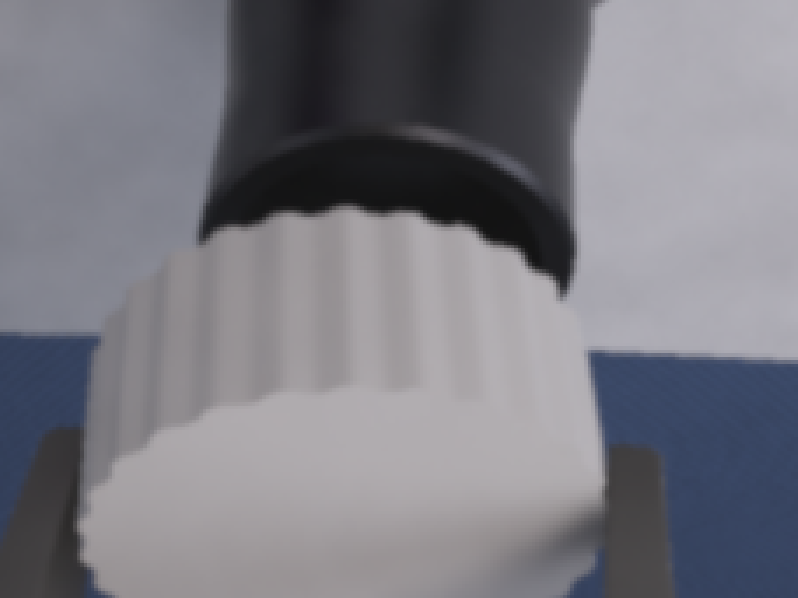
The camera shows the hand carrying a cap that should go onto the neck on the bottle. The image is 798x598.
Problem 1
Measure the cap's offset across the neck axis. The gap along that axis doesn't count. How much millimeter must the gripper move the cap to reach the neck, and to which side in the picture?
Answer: 3 mm to the right

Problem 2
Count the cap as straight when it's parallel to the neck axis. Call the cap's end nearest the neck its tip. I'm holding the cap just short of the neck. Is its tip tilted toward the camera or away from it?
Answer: Away from the camera.

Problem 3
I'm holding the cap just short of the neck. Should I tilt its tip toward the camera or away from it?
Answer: Toward the camera.

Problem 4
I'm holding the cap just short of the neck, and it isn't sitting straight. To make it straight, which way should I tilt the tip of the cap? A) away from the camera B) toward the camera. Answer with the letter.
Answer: B

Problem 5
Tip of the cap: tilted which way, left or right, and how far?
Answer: 6° to the left

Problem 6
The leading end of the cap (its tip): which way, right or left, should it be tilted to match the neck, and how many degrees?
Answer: Right, 6°

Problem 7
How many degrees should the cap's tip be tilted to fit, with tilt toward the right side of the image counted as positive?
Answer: 6°

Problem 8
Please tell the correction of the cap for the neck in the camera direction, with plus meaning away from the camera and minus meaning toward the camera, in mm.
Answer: +3 mm
